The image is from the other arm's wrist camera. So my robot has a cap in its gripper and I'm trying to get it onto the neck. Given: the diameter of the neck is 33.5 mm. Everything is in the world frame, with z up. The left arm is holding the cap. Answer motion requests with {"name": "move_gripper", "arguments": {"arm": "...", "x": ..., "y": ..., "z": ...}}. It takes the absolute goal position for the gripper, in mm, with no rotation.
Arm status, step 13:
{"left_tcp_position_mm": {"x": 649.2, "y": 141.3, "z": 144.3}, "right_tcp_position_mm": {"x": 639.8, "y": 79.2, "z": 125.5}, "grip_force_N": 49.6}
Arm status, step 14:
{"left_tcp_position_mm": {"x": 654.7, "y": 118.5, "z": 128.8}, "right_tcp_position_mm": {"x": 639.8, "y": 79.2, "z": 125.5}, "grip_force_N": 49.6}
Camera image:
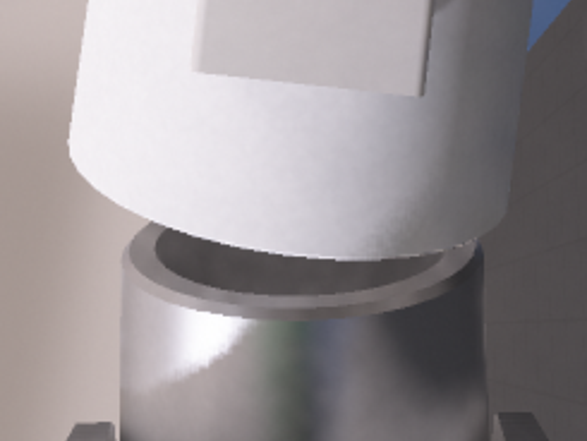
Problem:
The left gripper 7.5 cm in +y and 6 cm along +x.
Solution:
{"name": "move_gripper", "arguments": {"arm": "left", "x": 714.7, "y": 193.5, "z": 128.8}}
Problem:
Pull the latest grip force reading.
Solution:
49.6 N
